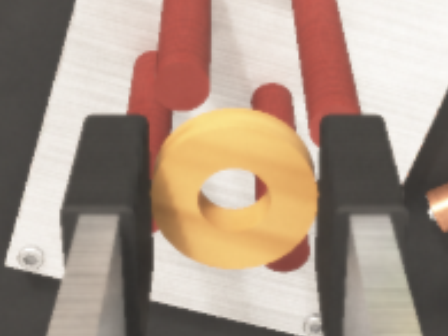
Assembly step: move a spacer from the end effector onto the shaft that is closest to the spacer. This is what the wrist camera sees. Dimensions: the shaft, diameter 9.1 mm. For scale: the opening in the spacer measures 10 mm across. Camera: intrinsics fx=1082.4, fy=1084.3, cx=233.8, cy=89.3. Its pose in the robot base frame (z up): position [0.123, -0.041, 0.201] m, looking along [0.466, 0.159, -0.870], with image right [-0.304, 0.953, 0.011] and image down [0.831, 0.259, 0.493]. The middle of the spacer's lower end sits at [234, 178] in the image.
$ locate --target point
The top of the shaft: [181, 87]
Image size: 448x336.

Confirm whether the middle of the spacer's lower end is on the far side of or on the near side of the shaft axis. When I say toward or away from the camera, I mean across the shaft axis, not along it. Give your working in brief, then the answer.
Leading end at [234, 178], shaft at [181, 87]
Gap along the axis ≈ 24.1 mm
Pushed straight on, it lands at [232, 93]
Its miss has a component of 5.3 px to the far side
Scale that way ≈ 5.47 px/mm
Offset = 5.3 / 5.47 = 1.0 mm
Answer: Far side
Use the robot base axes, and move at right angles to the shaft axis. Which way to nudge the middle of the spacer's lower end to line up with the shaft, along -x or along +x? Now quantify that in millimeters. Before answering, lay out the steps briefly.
Move right ≈ -8.1 mm, along [-0.27, 0.96, 0.00]
Move to the far side ≈ -1.0 mm, along [0.96, 0.27, 0.00]
x: -8.1 × -0.27 + -1.0 × 0.96 = 1.2 mm
Answer: +x, 1.2 mm
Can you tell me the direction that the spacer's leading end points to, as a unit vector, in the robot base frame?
[0.04, 0.03, -1.00]
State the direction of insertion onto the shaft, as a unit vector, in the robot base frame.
[0.00, 0.00, -1.00]
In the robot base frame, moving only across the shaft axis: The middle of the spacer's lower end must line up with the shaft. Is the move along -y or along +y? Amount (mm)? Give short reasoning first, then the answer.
Move right ≈ -8.1 mm, along [-0.27, 0.96, 0.00]
Move to the far side ≈ -1.0 mm, along [0.96, 0.27, 0.00]
y: -8.1 × 0.96 + -1.0 × 0.27 = -8.0 mm
Answer: -y, 8.0 mm
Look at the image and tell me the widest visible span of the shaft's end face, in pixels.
57 px
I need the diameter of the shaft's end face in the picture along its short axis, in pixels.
49 px
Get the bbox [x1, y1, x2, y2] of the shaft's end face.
[153, 62, 210, 111]
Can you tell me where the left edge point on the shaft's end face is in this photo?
[153, 86]
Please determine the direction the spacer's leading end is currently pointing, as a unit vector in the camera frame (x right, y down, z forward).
[0.00, -0.45, 0.89]
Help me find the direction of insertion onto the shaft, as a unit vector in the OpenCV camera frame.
[-0.01, -0.49, 0.87]
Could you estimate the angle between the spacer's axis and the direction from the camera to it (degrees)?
31°
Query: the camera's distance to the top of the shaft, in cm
17.2 cm
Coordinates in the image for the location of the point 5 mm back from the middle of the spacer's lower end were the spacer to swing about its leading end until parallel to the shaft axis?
[234, 199]
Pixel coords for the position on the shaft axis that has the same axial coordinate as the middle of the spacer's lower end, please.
[176, 171]
